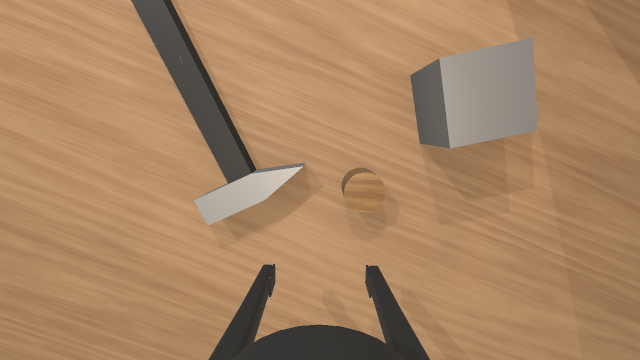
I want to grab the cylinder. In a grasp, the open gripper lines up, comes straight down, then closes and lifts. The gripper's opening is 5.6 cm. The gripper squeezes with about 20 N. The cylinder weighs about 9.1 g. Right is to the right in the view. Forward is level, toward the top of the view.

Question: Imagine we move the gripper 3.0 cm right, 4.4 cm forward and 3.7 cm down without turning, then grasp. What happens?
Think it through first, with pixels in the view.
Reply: Open fingertips: (323, 190) and (400, 191)
Their height above the table: 1.5 cm
Way in: clear.
The fingers overlap it by 0.8 cm from their tips.
Width at the pads: 2.8 cm
Once gripped, the pads press on it head-on.
Weight: about 9.1 g
Center of mass: (362, 189), 0.0 cm horizontally from the middle of where it's gripped
The pads can hold that.
Answer: It's held firmly, and lifts cleanly.
